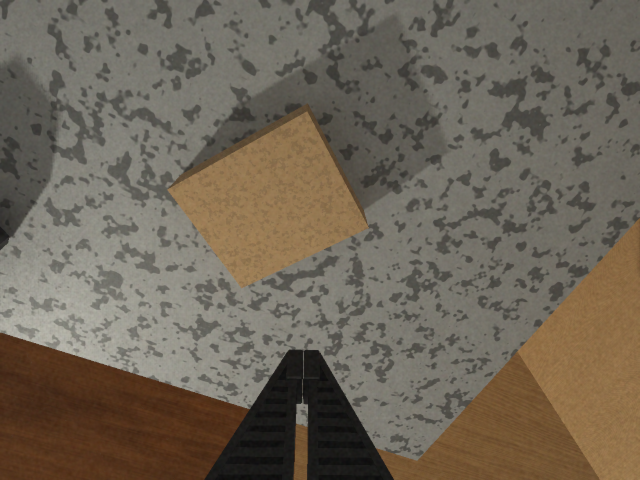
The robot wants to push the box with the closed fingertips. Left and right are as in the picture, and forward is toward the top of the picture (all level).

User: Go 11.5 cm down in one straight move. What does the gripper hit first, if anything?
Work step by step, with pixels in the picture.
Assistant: Path of the gripper's tip: [303, 362] to [306, 234]
Height above the table: 11.4 cm to -0.2 cm
After 8.8 cm, a finger hits the box at [316, 246].
Answer: The box
